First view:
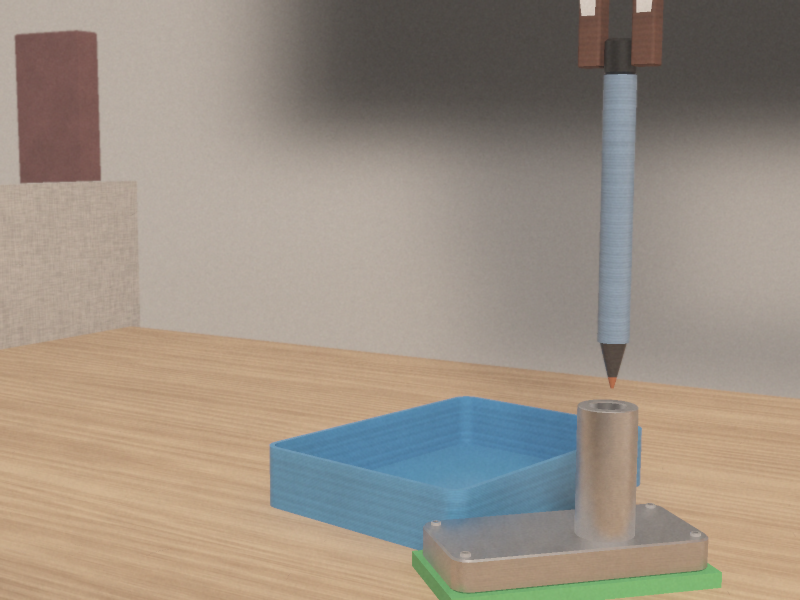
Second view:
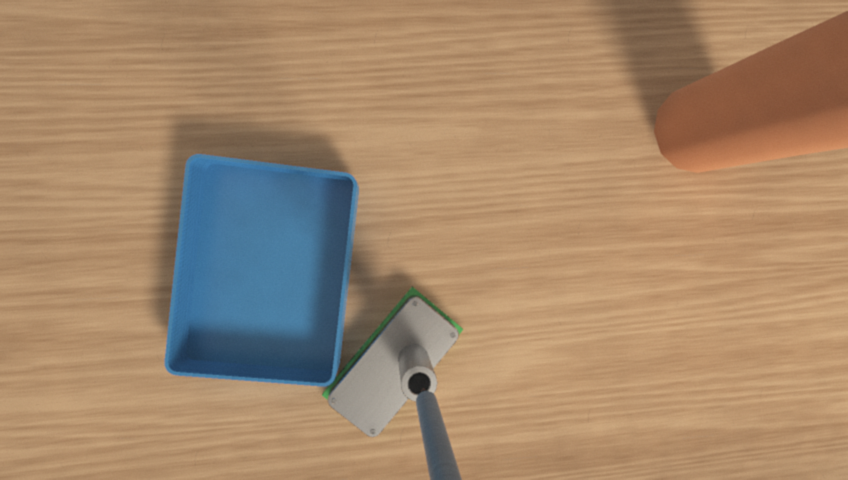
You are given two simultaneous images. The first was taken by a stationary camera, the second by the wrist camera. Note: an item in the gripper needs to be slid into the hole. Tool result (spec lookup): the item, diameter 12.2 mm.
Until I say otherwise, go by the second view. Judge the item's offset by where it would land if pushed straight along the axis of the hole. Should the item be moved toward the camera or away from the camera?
toward the camera

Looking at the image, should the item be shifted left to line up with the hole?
Yes
